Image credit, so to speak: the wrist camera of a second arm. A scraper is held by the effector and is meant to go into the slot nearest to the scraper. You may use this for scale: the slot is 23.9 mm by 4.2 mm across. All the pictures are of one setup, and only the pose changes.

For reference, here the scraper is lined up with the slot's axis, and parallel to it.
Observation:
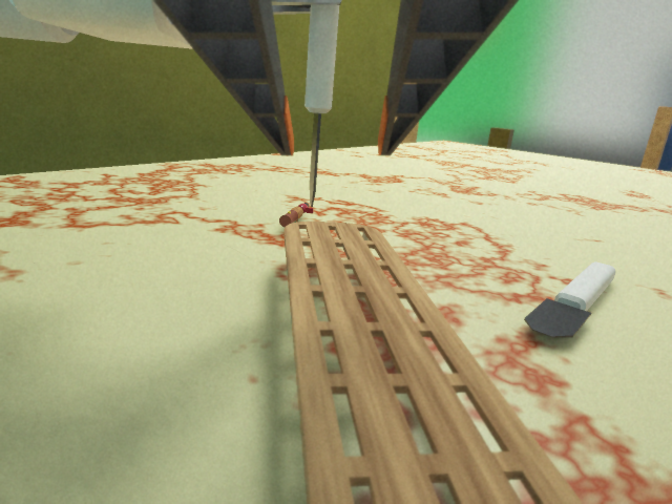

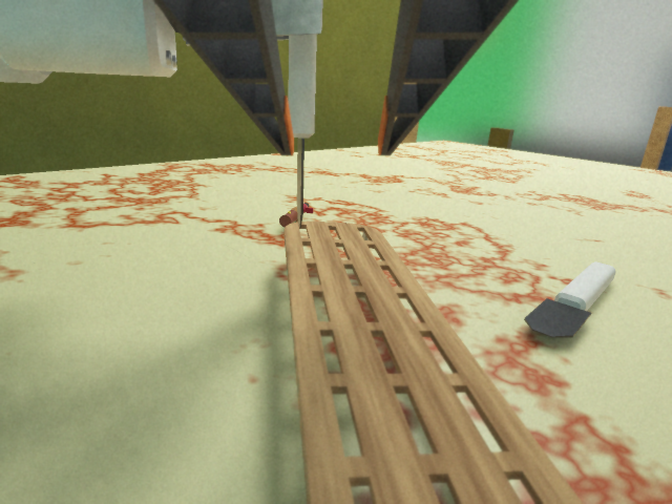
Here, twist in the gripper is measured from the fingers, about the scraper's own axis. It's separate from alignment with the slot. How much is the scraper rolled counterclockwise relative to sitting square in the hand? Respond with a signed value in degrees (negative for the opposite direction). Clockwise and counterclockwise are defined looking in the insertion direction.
-5
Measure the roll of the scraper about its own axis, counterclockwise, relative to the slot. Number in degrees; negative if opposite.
2
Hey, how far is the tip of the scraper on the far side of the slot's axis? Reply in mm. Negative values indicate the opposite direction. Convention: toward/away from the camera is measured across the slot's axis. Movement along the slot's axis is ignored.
3
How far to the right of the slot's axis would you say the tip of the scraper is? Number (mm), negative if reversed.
-5
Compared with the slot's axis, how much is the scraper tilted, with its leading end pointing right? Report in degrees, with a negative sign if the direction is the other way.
2
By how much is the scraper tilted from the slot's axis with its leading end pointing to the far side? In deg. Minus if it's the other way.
0
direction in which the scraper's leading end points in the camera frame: [-0.04, 0.94, 0.34]
